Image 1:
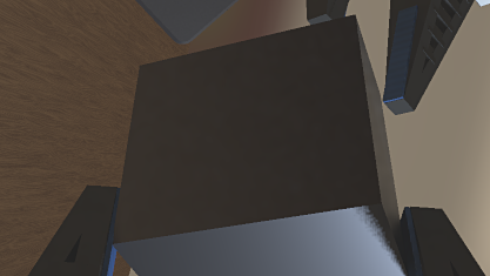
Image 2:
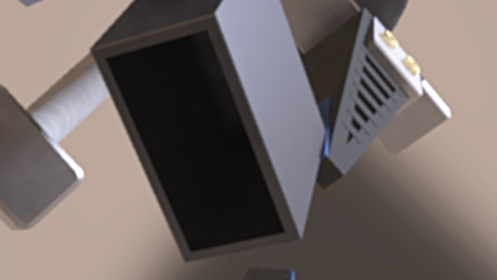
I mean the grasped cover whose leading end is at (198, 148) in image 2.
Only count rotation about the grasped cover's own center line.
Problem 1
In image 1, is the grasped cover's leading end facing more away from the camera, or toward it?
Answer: Away
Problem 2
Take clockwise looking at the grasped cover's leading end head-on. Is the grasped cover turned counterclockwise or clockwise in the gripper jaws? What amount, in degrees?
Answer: Clockwise, 22°
